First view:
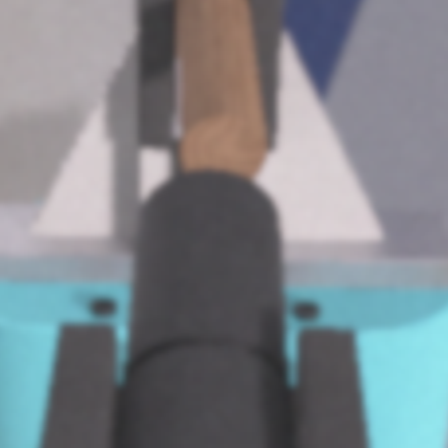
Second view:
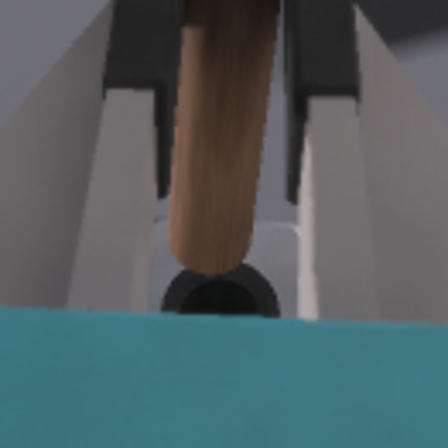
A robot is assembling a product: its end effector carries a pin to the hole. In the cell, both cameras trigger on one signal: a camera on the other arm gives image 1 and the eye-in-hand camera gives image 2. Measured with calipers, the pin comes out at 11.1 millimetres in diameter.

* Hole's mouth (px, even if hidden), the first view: x=208, y=227
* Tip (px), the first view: x=224, y=153
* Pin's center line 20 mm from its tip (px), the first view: x=217, y=76
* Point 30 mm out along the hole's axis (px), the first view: x=211, y=93
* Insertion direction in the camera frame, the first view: [-0.01, 0.58, -0.81]
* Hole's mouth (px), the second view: x=220, y=310
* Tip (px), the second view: x=209, y=236
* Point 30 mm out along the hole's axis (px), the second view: x=225, y=162
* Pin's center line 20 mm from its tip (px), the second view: x=219, y=131
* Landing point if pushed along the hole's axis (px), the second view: x=207, y=318
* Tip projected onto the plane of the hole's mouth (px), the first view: x=224, y=235
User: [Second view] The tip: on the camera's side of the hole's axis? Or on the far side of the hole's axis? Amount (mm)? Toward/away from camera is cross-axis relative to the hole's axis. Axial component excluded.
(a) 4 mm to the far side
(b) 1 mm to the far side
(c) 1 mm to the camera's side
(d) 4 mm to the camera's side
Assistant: c
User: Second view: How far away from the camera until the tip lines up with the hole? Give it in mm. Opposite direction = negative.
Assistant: 1
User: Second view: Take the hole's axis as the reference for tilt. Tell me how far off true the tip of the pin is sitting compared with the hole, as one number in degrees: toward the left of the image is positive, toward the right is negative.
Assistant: 2.6°
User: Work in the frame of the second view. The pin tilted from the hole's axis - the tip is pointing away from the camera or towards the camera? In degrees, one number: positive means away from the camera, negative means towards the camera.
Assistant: 1.1
